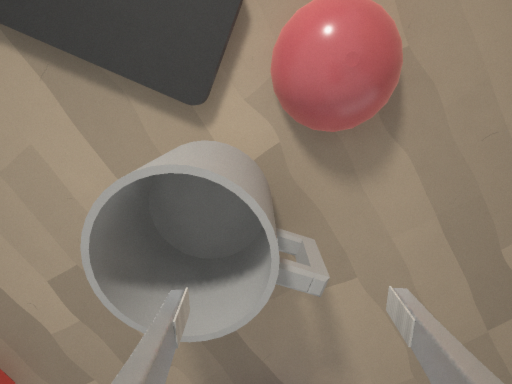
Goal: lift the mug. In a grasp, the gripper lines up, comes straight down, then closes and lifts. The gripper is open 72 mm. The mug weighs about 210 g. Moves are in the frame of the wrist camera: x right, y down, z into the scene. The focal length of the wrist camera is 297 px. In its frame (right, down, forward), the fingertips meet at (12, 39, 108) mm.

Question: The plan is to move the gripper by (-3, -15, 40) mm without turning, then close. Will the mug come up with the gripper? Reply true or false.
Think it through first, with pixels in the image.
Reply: Open fingertips: (200, 240) and (344, 239)
Their height above the table: 54 mm
Way in: clear.
The fingers overlap it by 22 mm from their tips.
Width at the pads: 4 mm
Once gripped, the pads press on it head-on.
Weight: about 210 g
Center of mass: (209, 224), 35 mm horizontally from the middle of where it's gripped
The pads can hold that.
Answer: true

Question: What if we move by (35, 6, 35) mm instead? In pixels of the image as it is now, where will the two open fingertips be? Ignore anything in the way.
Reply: (278, 285) and (428, 284)

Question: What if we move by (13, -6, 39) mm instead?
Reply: (233, 258) and (379, 257)
